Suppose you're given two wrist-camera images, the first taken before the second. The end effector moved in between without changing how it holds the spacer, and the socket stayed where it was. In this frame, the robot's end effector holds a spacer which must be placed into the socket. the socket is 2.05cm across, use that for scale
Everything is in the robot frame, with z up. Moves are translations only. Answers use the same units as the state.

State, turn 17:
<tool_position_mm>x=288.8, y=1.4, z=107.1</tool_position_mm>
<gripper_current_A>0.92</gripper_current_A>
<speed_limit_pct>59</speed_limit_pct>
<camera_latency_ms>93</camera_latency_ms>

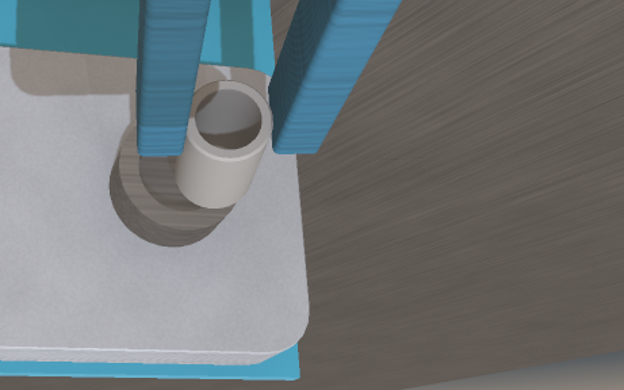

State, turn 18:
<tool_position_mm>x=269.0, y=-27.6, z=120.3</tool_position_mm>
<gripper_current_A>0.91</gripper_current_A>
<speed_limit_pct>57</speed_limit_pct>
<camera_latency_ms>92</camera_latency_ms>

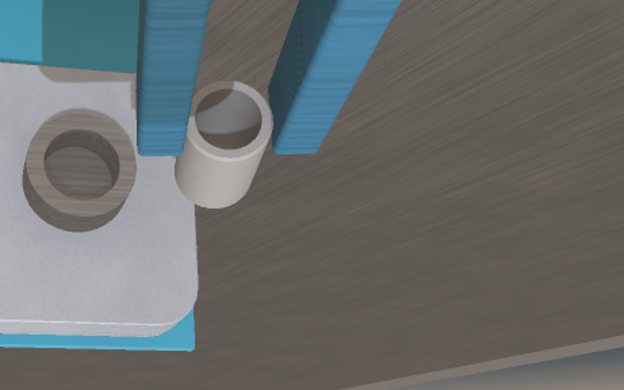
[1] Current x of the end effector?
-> 269.0
